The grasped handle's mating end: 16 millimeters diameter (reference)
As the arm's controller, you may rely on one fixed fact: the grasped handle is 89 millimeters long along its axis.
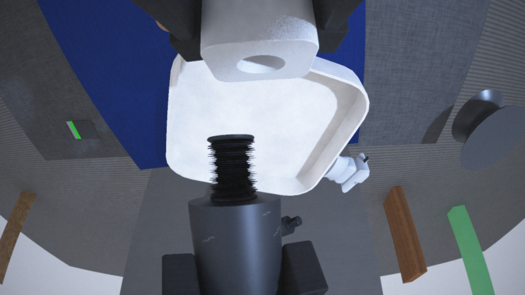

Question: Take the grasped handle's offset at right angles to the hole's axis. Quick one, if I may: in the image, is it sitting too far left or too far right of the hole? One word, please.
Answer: left

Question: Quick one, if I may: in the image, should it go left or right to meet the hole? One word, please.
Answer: right

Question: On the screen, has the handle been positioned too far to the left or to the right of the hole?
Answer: It has been positioned too far to the left.

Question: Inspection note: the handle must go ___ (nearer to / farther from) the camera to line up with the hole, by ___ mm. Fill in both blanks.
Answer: Farther from, 4.5 mm

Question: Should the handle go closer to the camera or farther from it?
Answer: Farther

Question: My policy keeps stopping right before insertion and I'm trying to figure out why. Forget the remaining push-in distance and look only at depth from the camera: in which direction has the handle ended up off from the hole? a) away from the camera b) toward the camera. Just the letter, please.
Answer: b
